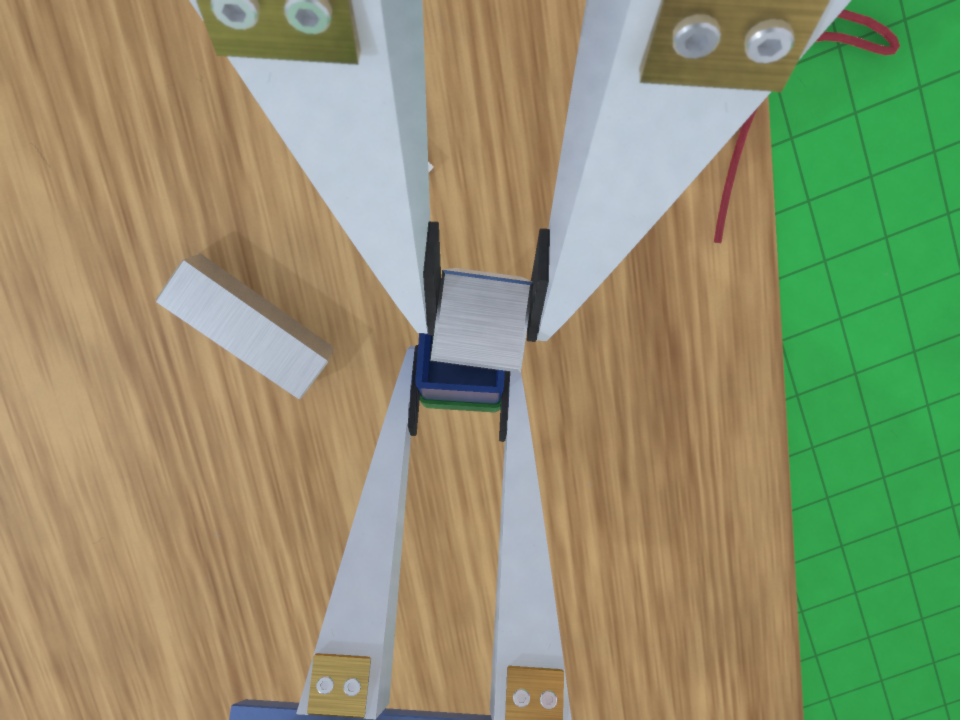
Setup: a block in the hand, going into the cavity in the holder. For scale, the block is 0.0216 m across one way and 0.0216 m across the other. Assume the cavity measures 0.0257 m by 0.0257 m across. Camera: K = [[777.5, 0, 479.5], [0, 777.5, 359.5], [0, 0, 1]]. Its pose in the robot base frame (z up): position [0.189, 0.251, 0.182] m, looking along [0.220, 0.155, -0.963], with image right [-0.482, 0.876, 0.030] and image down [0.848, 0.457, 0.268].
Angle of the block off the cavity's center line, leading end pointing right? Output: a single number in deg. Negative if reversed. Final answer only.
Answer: 1.3
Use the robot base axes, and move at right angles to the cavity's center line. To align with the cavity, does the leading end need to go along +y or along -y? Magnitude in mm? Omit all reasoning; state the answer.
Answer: -y, 2 mm
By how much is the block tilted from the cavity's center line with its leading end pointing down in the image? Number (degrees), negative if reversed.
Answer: -17.0
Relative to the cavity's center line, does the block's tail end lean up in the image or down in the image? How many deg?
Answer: down, 17.0 degrees
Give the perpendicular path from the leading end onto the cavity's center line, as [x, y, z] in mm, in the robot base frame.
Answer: [12.8, -1.7, 4.7]
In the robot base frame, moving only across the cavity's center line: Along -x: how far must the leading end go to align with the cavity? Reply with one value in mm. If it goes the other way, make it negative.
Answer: -13
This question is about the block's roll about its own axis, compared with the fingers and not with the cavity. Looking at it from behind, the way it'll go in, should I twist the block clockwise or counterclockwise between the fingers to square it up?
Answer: counterclockwise
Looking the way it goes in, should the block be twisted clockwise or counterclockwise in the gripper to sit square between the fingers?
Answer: It should be twisted counterclockwise in the gripper.
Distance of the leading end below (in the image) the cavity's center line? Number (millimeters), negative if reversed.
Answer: -11
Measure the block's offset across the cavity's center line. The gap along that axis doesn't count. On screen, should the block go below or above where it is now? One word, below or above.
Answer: below
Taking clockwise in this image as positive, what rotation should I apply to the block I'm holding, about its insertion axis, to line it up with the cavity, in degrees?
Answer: -4.2°
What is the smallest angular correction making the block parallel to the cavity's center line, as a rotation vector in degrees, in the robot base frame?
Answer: [7, -15, -1]
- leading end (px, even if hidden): [484, 305]
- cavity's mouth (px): [462, 347]
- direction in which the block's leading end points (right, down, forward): [0.01, -0.12, 0.99]
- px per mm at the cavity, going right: 2.9
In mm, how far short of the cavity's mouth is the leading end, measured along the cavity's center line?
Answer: Can't tell exactly when looking along the axis: roughly 0 to 25 mm. A side view would settle it.
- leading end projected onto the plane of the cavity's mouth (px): [484, 314]
